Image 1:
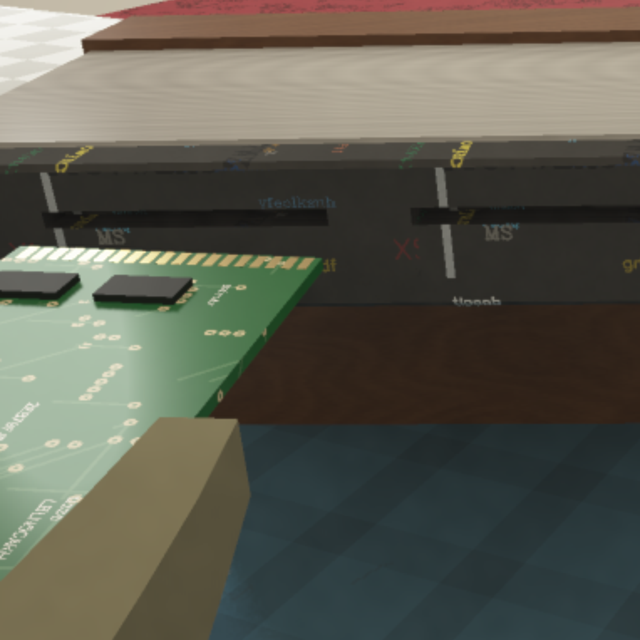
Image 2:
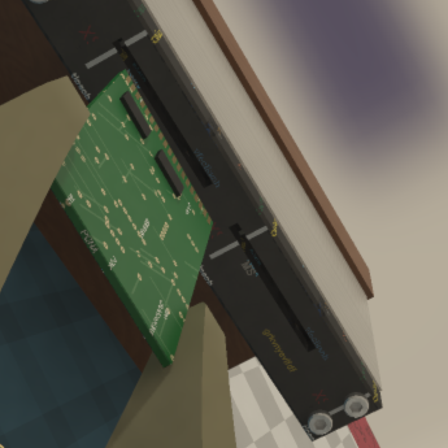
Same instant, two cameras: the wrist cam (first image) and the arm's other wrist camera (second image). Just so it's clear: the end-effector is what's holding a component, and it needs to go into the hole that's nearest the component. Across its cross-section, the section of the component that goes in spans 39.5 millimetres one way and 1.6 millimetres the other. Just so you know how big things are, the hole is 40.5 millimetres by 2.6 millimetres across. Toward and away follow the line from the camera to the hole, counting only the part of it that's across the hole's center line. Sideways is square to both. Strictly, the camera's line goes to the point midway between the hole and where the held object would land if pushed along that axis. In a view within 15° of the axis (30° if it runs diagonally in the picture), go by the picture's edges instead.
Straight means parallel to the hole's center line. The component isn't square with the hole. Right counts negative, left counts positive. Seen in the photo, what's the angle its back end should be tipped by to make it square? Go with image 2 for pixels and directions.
-2°
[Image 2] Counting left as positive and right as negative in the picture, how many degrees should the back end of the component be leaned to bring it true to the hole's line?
-2°
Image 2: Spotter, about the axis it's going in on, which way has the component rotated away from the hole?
Clockwise
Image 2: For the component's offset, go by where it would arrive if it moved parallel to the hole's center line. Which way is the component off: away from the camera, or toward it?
away
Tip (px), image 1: (172, 257)
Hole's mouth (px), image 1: (184, 218)
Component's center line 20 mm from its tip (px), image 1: (98, 324)
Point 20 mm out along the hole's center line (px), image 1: (123, 273)
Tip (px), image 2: (167, 149)
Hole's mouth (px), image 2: (163, 115)
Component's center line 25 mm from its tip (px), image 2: (149, 184)
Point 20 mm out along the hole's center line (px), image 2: (152, 139)
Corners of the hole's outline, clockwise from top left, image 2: (111, 42), (121, 37), (213, 183), (203, 188)
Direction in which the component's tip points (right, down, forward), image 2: [-0.01, -0.36, 0.93]
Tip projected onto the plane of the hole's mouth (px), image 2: (175, 130)
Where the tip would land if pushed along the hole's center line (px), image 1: (215, 216)
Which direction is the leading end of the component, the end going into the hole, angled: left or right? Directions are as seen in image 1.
right
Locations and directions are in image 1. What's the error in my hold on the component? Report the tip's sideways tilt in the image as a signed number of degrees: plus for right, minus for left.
2°
